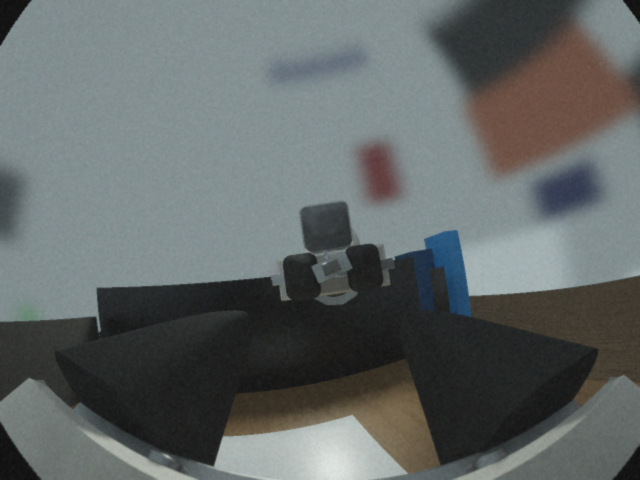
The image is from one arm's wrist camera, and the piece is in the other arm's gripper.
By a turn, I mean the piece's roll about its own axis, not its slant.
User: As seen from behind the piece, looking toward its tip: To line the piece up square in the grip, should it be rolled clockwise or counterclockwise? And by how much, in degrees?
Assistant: 16° counterclockwise

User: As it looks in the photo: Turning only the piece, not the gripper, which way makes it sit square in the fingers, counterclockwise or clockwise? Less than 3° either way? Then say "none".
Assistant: clockwise

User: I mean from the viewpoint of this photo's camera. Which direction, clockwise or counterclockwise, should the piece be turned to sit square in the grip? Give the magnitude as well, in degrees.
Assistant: 16° clockwise
